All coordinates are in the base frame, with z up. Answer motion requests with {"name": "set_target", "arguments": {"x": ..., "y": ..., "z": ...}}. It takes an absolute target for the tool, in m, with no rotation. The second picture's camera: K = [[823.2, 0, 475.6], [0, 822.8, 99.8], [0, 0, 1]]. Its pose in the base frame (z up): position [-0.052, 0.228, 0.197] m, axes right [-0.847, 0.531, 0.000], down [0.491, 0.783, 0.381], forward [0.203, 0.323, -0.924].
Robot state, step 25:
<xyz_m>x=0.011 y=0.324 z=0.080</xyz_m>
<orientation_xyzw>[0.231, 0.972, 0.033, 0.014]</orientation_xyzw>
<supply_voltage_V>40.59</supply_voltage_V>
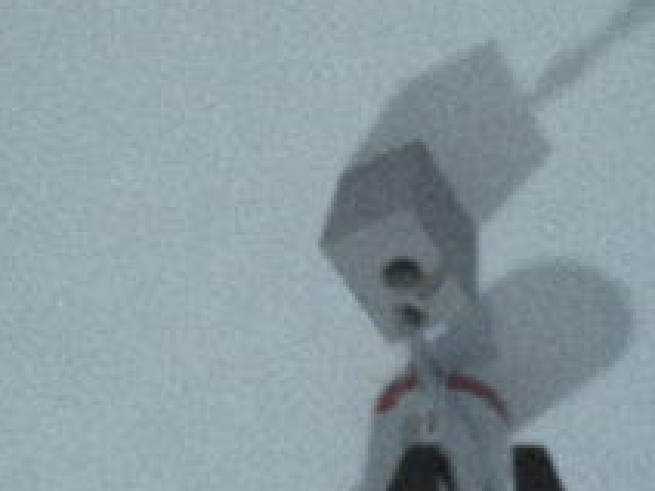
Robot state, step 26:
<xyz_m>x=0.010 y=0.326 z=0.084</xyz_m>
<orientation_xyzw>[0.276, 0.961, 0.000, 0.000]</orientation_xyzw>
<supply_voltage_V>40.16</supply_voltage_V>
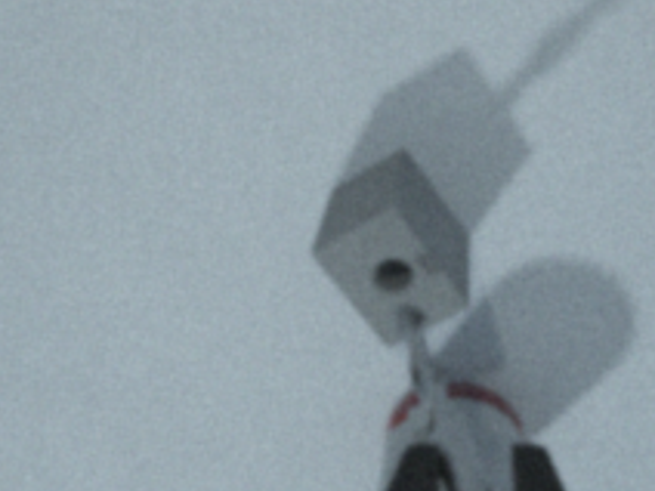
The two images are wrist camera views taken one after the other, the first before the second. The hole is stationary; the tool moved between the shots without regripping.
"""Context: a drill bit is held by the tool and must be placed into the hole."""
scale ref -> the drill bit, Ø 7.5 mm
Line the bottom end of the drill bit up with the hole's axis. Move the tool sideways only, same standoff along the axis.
{"name": "set_target", "arguments": {"x": 0.011, "y": 0.321, "z": 0.084}}
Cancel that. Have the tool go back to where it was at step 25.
{"name": "set_target", "arguments": {"x": 0.011, "y": 0.324, "z": 0.080}}
